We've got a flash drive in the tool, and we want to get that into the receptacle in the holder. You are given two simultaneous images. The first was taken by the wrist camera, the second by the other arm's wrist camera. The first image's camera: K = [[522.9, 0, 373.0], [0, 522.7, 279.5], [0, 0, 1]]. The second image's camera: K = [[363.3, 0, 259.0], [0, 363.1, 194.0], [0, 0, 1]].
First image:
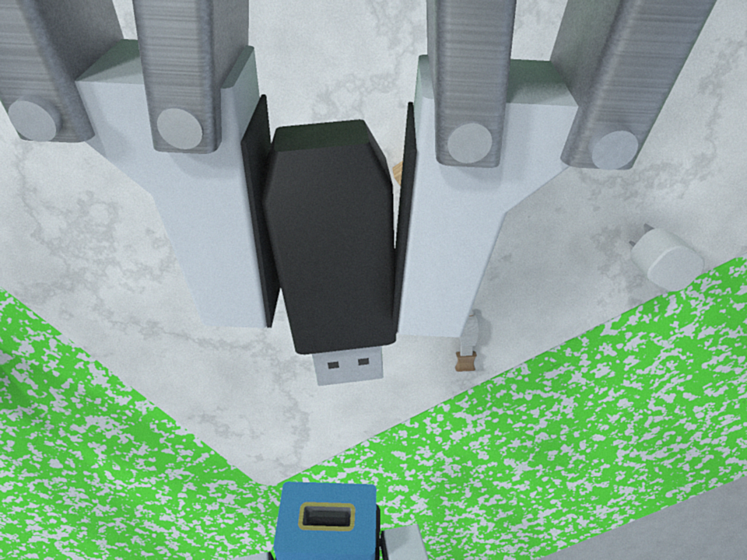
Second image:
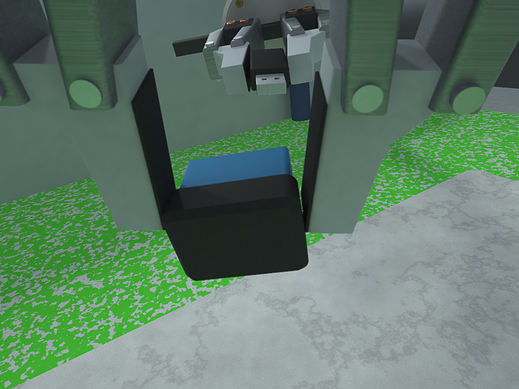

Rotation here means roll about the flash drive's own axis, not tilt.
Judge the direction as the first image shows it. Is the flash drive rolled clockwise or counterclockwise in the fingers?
Counterclockwise
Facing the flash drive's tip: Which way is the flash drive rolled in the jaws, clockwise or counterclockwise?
Clockwise
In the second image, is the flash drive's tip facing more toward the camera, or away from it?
Toward
